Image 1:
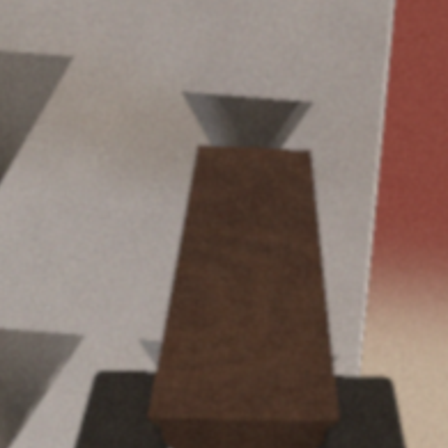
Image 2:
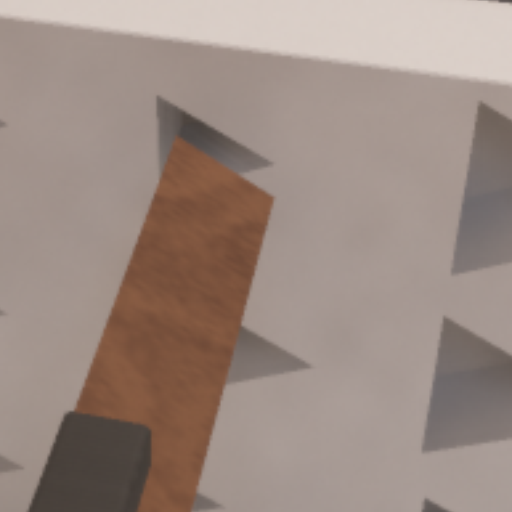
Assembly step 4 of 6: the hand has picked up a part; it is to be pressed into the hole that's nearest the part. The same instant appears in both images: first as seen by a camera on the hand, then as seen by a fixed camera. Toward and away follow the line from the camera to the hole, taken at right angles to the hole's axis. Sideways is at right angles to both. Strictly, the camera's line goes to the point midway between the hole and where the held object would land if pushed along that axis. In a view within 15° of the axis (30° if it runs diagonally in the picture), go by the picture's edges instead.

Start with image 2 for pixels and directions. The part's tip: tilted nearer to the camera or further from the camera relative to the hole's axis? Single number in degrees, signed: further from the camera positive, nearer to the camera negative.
6
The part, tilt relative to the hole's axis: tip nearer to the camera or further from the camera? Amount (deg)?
further, 6 degrees
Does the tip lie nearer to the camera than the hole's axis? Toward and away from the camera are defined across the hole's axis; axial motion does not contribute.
yes
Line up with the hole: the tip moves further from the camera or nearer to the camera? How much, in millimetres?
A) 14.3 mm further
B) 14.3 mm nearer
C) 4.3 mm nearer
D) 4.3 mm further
D
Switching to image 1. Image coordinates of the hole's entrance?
(246, 133)
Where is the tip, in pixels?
(253, 177)
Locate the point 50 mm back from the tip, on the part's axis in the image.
(249, 291)
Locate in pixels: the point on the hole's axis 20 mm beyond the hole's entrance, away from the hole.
(233, 165)
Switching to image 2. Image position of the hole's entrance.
(196, 152)
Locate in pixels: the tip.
(207, 187)
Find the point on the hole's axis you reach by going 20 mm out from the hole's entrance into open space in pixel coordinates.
(175, 219)
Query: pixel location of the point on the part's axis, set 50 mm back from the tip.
(152, 358)
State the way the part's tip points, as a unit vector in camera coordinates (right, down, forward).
[0.24, -0.54, 0.80]
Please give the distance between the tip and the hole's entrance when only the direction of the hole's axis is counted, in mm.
13.1 mm
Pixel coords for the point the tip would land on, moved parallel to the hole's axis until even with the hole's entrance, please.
(220, 144)
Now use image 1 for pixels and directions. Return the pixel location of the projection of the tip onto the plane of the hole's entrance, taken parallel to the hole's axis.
(260, 155)
